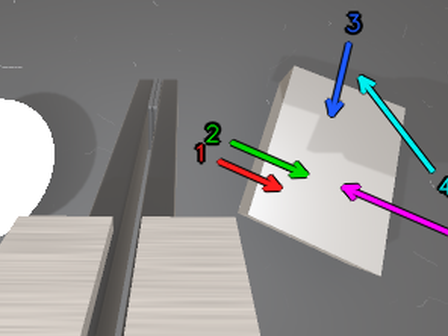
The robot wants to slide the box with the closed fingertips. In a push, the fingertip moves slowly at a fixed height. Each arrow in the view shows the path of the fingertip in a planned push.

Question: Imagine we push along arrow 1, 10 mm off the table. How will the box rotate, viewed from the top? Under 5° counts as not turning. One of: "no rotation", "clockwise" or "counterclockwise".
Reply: counterclockwise
